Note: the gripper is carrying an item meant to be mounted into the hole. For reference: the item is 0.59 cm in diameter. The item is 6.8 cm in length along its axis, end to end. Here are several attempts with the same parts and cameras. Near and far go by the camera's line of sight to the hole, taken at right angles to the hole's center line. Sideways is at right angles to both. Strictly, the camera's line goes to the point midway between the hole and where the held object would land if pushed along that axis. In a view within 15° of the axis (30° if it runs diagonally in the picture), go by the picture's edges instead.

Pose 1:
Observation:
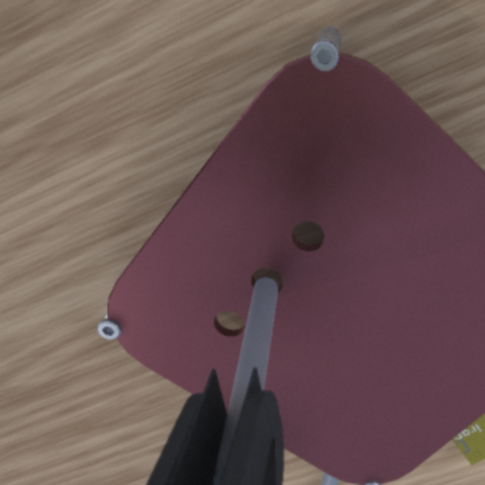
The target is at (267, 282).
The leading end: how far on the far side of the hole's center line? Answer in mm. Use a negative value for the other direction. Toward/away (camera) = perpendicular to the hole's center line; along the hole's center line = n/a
2
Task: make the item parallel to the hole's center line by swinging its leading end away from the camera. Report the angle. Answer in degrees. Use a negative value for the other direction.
-3

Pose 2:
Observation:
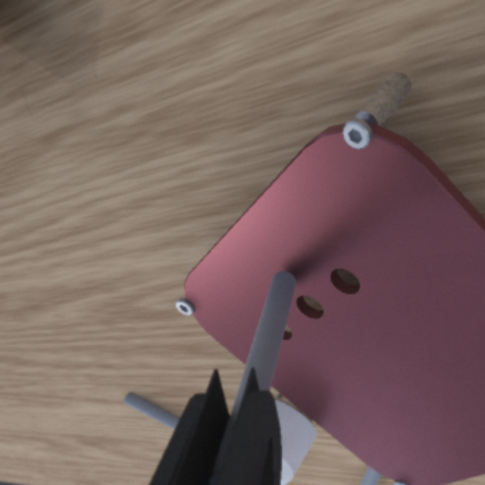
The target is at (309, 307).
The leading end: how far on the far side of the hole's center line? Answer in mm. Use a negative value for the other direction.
-4
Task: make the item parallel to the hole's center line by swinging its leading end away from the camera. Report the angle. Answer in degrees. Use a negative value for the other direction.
-23

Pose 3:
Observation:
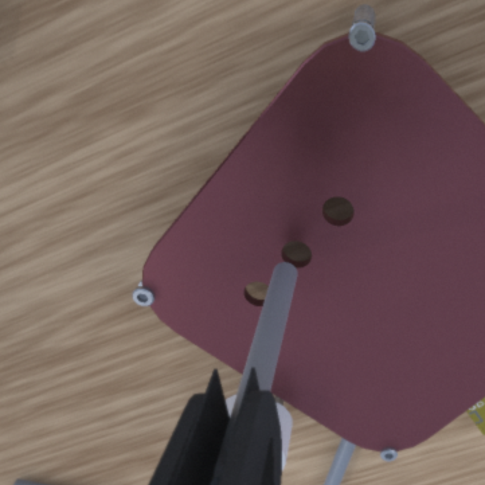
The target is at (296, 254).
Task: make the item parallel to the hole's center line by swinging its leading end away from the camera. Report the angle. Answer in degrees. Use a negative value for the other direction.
1

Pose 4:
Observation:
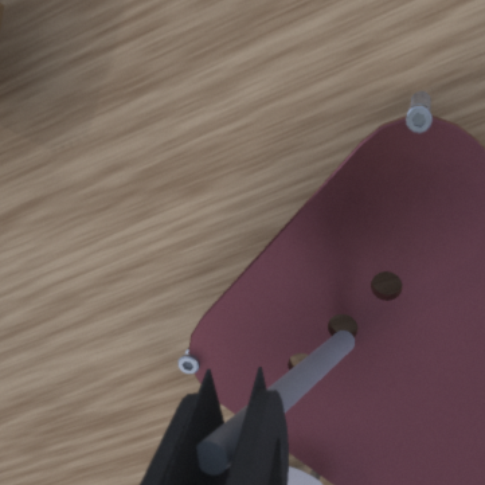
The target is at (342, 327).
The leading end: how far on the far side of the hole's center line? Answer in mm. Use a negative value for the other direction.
3
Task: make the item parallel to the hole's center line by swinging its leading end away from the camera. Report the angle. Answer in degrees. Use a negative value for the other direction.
-10

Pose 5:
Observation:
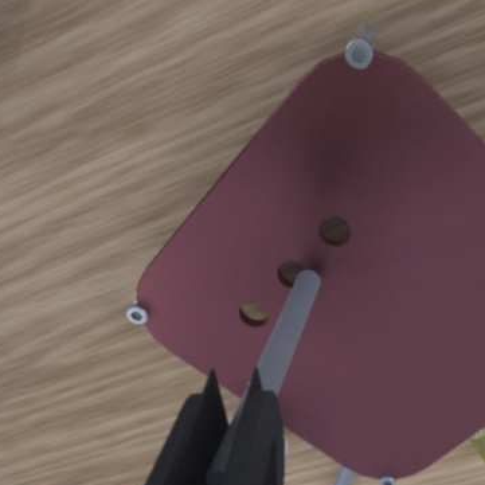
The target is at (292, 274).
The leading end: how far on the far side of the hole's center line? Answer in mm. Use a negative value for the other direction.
-2
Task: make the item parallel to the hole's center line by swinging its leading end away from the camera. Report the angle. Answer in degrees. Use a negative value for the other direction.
2

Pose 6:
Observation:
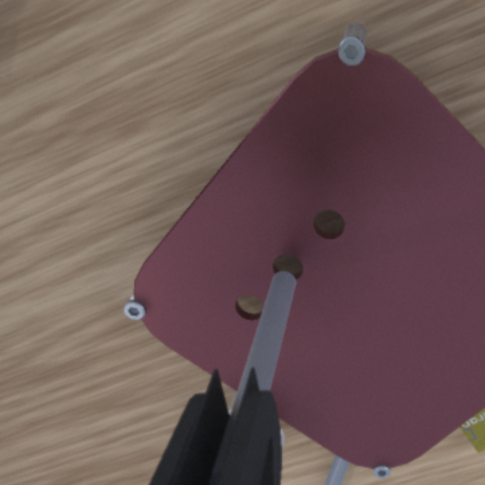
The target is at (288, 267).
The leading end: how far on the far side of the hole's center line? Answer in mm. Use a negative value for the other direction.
0
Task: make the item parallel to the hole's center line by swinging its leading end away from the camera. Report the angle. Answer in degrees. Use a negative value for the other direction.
0
